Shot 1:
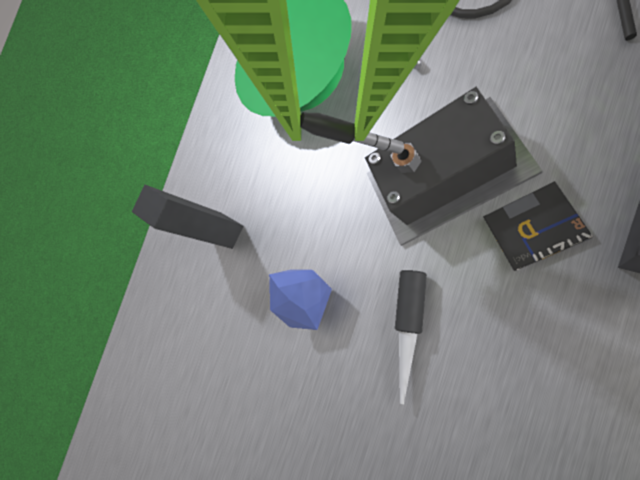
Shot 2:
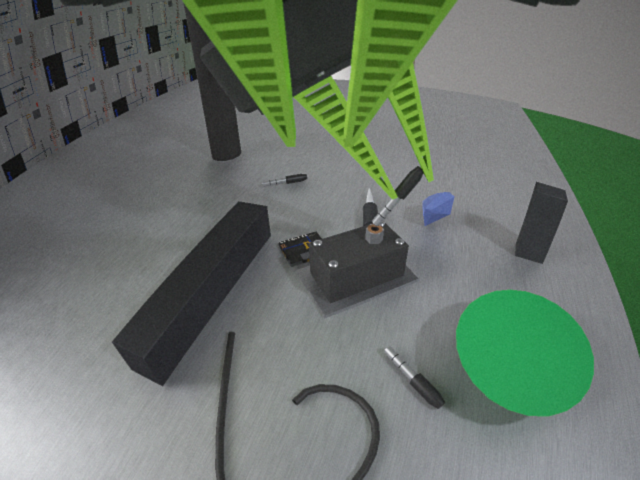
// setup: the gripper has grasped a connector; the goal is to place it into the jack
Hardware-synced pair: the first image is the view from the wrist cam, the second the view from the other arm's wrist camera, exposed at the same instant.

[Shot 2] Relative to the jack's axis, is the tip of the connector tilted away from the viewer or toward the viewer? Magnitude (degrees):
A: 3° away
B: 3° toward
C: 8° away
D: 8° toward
D
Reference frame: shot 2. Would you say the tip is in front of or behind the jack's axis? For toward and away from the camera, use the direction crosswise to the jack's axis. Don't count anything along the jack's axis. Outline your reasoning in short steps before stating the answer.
Shot 2: tip at (374, 223), jack at (375, 228)
Shot 1: tip at (401, 148), jack at (403, 154)
Let g be the gap along the axis, d the offset away from shot 2's camera, and s the offset to the right in shot 2
s ≈ -0.4 mm
In shot 2 it looks 3.7 mm out along the axis: 0.81 g + 0.58 d = 3.7
In shot 1 it looks 3.2 mm out along the axis: 0.5 g - 0.65 d + 0.58 s = 3.2
Solving: g = 5.4 mm, d = -1.1 mm
=> in front
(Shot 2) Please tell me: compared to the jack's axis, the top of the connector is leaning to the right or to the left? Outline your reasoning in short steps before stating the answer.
Tip at (374, 223)
50 mm back along its center line: (416, 174)
If it were straight, that would be at (379, 164)
The difference has a component of 38.4 px to the right
At about 1.42 px/mm, that's 38.4 / 1.42 = 27.0 mm
Its top leans asin(27.0 / 50) = 33° that way, so its tip points to the left
=> right
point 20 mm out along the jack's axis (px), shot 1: (390, 137)
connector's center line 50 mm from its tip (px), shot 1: (312, 122)
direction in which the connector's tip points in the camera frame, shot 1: [0.88, 0.11, 0.46]
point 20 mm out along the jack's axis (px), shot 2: (376, 206)
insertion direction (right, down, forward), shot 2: [0.03, 0.79, 0.61]
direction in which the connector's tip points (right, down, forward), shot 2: [-0.53, 0.68, 0.50]
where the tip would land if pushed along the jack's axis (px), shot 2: (374, 229)
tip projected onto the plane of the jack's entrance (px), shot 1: (404, 152)
